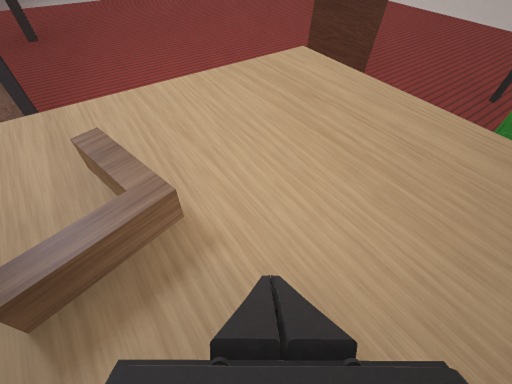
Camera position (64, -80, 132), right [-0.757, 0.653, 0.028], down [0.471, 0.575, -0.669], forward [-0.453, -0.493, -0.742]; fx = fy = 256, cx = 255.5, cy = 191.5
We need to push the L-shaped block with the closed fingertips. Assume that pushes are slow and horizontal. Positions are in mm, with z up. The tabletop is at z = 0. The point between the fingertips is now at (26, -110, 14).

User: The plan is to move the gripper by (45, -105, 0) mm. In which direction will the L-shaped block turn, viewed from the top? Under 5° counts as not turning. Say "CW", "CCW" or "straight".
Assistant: straight
